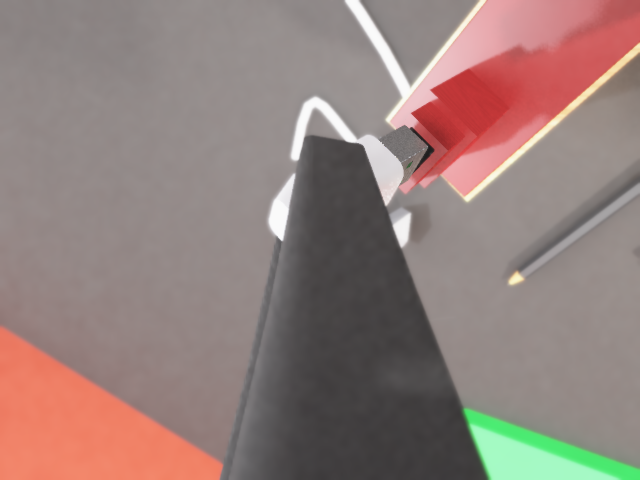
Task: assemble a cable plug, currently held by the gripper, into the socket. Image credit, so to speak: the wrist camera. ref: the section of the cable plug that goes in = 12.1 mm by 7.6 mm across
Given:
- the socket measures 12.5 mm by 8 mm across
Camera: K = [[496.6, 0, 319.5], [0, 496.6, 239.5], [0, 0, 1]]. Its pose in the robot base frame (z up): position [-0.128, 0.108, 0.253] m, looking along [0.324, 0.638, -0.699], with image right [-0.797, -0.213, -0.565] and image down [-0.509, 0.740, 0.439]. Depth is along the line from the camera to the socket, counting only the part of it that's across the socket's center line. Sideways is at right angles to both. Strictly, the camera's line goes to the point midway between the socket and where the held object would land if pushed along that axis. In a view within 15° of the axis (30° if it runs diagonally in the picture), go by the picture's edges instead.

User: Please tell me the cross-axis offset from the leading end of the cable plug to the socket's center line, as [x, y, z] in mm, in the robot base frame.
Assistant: [1.4, 3.6, 0.0]
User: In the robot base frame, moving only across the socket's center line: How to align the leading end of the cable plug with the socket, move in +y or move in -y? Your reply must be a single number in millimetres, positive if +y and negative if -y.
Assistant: 3.6
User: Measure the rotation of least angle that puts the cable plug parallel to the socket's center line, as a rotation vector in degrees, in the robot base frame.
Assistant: [11, -10, 0]
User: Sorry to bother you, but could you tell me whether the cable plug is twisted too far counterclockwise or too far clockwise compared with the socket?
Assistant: Counterclockwise
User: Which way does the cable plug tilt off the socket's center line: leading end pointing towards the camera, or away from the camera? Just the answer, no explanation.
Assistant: towards
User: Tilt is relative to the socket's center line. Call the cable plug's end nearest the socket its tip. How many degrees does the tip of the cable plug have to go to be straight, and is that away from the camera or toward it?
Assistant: 14°, away from the camera
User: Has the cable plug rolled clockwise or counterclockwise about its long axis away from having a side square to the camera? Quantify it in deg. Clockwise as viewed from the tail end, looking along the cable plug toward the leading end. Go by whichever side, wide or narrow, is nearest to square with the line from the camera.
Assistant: counterclockwise, 22 deg
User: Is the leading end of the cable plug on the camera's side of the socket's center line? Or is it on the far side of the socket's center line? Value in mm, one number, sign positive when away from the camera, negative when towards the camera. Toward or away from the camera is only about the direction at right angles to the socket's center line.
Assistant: -3.8
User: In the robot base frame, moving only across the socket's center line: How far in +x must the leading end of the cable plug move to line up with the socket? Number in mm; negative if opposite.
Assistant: 1.4
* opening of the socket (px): (407, 155)
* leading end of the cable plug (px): (406, 153)
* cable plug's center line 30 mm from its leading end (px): (310, 210)
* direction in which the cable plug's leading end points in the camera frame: [0.73, -0.47, 0.50]
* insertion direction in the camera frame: [0.56, -0.44, 0.70]
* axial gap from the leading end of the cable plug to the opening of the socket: 5.8 mm
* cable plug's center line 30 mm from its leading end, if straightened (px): (336, 203)
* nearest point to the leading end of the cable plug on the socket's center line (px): (396, 163)
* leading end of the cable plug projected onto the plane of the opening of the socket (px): (417, 145)
